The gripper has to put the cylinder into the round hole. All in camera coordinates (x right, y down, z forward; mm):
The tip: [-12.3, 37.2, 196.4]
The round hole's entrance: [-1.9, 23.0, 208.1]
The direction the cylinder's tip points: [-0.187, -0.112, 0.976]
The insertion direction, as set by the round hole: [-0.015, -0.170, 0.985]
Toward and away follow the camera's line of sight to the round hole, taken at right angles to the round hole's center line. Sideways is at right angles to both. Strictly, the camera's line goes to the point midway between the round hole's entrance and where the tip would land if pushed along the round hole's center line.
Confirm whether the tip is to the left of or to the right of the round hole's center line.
left
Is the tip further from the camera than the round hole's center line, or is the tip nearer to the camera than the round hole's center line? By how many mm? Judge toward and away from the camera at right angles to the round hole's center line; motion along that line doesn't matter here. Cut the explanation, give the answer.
further, 12.6 mm
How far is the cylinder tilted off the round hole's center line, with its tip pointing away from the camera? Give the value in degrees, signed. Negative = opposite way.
4
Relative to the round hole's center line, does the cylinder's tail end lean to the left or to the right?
right
